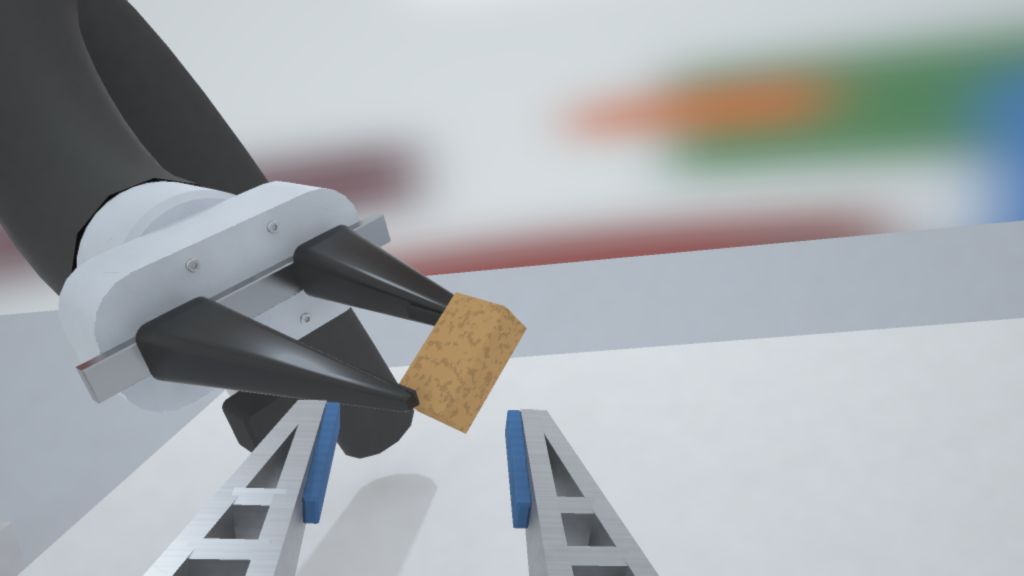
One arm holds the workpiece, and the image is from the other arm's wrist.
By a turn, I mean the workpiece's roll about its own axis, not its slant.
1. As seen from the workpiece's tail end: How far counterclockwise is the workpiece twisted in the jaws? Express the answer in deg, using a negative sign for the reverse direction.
-30
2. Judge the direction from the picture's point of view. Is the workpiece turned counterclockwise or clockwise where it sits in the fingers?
Counterclockwise
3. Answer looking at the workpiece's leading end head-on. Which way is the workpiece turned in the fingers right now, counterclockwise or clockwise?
Counterclockwise
